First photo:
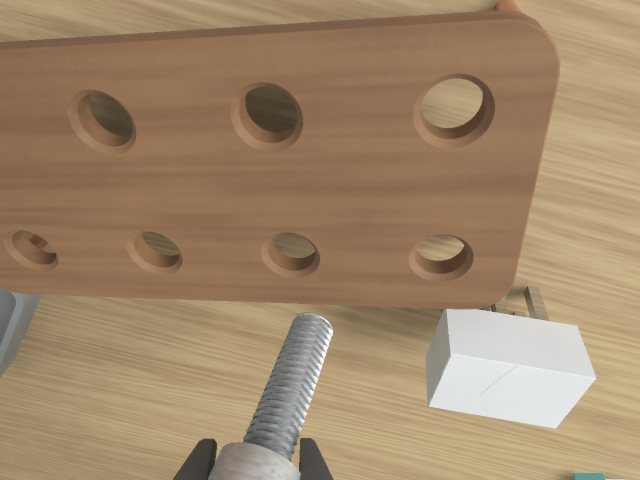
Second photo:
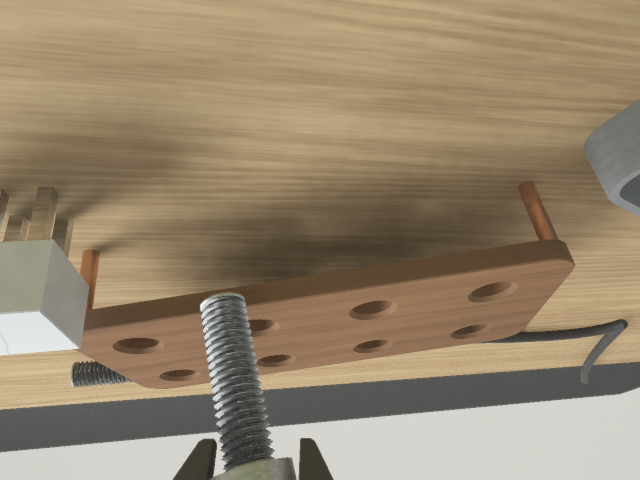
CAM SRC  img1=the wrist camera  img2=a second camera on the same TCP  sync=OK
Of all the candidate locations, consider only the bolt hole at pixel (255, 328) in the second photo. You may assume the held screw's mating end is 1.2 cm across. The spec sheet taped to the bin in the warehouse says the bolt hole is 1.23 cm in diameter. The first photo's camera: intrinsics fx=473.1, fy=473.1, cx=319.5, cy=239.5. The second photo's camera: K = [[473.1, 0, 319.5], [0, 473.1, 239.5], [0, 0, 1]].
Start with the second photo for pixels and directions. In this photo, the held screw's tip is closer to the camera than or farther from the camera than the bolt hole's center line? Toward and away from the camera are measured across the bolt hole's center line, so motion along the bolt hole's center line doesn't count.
closer
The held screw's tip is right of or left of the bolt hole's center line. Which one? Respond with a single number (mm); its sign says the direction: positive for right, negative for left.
-9
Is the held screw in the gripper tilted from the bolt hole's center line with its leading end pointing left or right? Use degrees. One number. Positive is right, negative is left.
-8
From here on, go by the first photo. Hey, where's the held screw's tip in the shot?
(313, 326)
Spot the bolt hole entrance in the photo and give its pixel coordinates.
(290, 256)
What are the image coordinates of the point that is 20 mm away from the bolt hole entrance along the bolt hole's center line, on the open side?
(273, 315)
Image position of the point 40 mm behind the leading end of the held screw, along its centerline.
(262, 462)
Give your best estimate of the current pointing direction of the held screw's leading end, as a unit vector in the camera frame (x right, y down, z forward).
[0.27, -0.60, 0.75]
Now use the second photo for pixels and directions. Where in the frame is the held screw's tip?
(222, 301)
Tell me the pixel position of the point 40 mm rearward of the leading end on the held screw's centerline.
(250, 465)
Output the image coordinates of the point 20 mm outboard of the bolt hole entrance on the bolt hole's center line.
(259, 394)
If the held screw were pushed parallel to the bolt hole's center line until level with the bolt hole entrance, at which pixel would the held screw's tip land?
(222, 298)
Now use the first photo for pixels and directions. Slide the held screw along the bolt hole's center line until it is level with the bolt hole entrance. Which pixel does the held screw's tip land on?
(313, 323)
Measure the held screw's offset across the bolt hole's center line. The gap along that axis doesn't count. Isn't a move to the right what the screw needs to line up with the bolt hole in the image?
No
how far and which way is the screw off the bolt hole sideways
10 mm right
